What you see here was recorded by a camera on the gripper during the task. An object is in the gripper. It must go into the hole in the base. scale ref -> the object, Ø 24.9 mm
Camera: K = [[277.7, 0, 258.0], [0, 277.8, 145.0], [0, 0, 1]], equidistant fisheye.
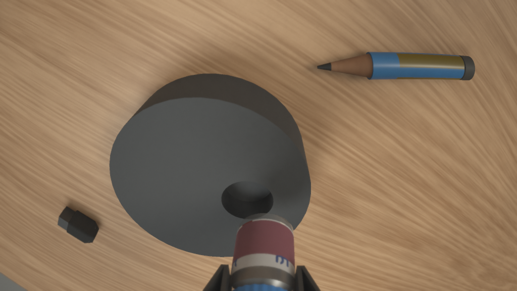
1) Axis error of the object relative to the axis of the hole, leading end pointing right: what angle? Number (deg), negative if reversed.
2
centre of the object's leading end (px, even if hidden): [265, 229]
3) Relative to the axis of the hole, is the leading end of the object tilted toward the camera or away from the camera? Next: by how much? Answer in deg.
away, 1°
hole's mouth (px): [247, 201]
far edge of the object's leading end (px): [264, 243]
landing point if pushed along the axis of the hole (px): [265, 201]
